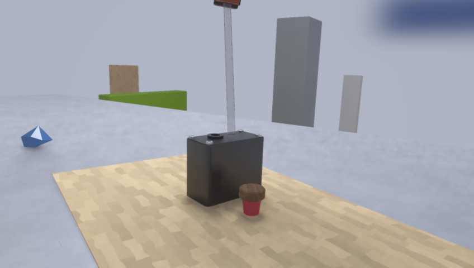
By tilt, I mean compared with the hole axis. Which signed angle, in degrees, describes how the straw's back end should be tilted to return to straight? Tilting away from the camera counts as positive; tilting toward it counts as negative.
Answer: -20°
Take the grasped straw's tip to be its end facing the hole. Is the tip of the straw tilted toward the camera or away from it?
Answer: toward
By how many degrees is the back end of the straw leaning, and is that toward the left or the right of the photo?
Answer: 3°, toward the left.
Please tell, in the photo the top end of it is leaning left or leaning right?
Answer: left
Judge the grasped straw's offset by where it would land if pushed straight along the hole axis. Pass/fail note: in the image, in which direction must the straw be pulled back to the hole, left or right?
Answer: Left
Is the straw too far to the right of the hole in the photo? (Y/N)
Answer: Y
